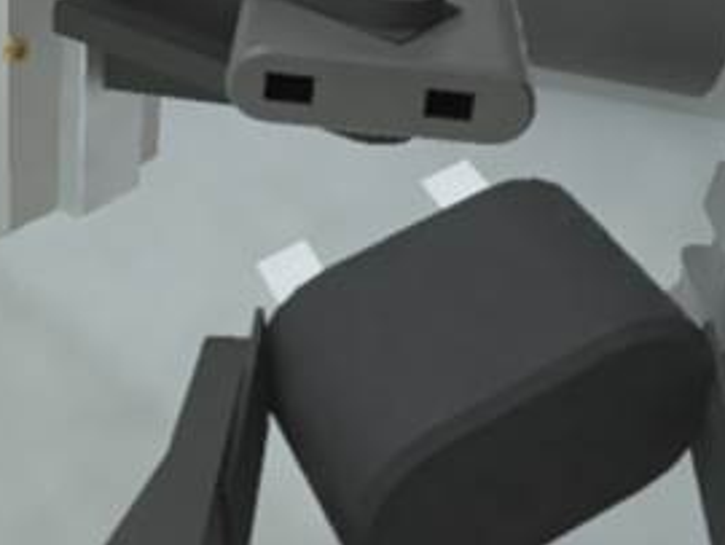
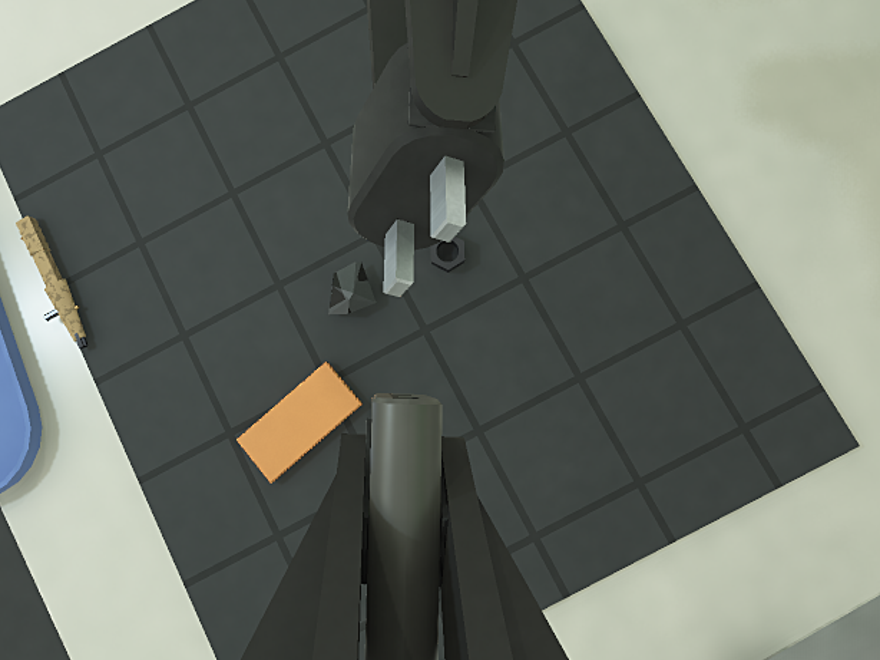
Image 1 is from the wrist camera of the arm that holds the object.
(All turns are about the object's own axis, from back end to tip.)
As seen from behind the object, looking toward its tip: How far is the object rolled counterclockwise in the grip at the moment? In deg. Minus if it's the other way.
15
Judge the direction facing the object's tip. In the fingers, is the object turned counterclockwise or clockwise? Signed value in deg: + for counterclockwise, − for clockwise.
-15
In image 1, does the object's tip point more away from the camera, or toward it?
Away
